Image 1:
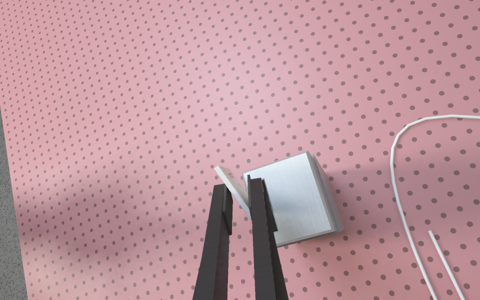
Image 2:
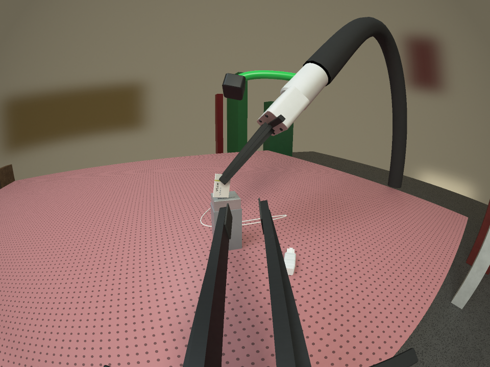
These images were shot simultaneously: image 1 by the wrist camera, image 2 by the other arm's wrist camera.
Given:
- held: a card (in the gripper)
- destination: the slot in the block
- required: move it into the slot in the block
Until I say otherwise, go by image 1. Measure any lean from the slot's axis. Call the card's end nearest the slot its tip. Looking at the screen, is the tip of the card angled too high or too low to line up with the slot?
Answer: Too high
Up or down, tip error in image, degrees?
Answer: Up 3.3°
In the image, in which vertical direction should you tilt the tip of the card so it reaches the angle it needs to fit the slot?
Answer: Down
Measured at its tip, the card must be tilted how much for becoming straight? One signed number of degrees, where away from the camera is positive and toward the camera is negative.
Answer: -14.8°
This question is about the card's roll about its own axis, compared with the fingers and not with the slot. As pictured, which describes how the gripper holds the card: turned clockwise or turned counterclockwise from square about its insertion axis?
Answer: It's held turned counterclockwise from square.
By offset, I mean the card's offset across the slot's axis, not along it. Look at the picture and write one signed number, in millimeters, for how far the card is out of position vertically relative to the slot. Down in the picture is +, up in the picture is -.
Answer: -4.4 mm
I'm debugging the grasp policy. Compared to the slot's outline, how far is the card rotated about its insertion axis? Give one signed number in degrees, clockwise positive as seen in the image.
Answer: -19.4°
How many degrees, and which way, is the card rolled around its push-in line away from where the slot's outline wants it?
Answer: 19.4° counterclockwise.
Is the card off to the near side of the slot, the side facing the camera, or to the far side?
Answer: far
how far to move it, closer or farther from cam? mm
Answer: closer, 12.5 mm
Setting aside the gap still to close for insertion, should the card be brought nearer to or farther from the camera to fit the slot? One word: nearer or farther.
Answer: nearer
